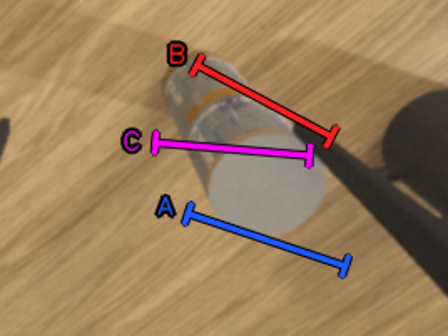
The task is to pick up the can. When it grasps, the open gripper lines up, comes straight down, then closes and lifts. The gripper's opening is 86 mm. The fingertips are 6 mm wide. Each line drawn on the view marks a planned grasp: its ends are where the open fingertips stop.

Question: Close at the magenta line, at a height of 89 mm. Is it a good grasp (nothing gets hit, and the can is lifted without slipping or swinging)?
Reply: Yes.
